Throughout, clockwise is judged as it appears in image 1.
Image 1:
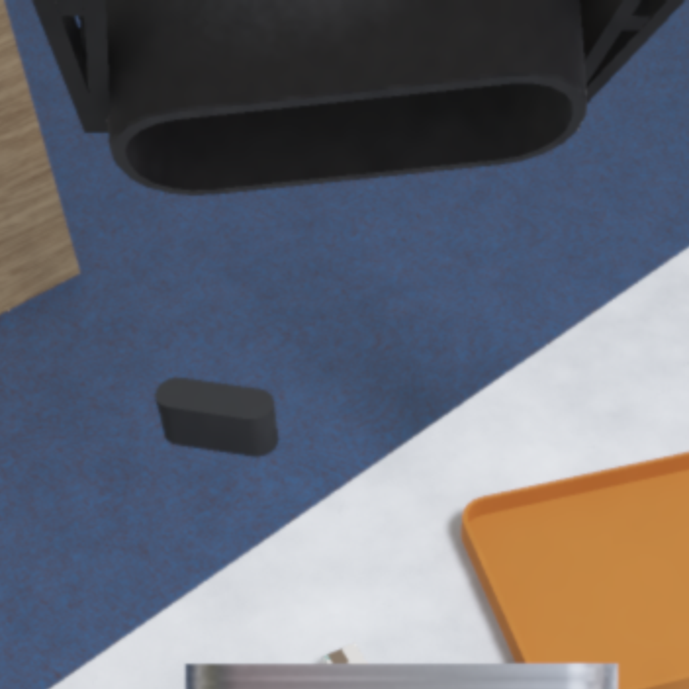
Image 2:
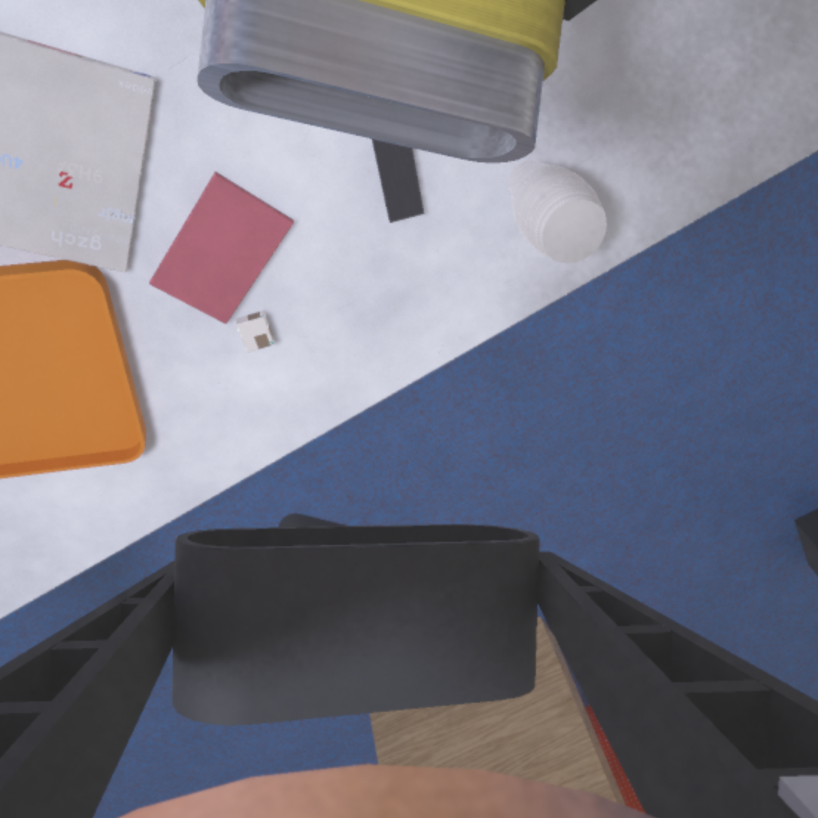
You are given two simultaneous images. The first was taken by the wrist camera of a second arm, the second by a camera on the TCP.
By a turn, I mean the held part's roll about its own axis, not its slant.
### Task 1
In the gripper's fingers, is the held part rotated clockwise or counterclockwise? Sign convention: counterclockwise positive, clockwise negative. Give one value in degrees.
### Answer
+17
